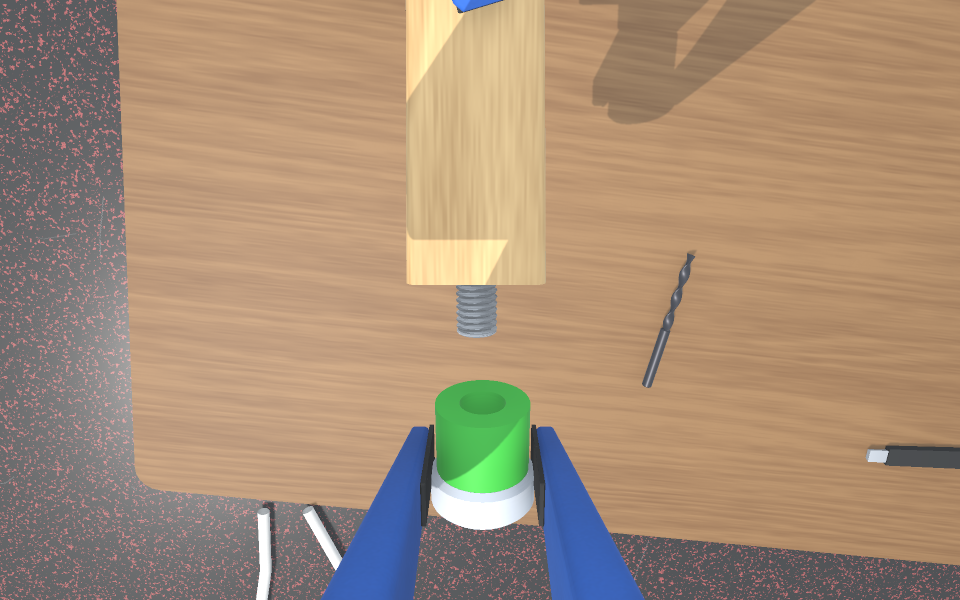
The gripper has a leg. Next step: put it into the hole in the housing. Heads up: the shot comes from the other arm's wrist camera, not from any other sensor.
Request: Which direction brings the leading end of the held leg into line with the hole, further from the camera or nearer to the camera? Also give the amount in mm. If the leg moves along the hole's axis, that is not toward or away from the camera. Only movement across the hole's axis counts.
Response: Nearer, 13.9 mm

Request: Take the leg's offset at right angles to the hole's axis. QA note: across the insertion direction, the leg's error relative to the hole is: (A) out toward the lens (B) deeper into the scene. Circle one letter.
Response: B

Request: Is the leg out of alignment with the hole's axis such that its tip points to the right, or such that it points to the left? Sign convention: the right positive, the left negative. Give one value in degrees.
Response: 0

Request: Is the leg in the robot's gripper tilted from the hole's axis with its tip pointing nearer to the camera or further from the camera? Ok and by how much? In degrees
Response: Nearer, 5°

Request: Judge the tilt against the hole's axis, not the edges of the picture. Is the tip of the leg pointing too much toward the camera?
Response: Yes

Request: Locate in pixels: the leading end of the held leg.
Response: (476, 331)

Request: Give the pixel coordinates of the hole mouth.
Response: (482, 402)

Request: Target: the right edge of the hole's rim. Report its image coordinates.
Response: (505, 402)

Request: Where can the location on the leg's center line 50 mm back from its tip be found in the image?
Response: (476, 117)

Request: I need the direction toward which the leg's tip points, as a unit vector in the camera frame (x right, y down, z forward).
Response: [0.00, 0.96, 0.28]

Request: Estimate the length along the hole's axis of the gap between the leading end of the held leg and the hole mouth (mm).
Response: 11.6 mm

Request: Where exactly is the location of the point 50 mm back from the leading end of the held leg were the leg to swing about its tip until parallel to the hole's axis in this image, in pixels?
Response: (476, 119)

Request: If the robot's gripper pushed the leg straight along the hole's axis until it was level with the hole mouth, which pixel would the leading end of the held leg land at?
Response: (476, 374)
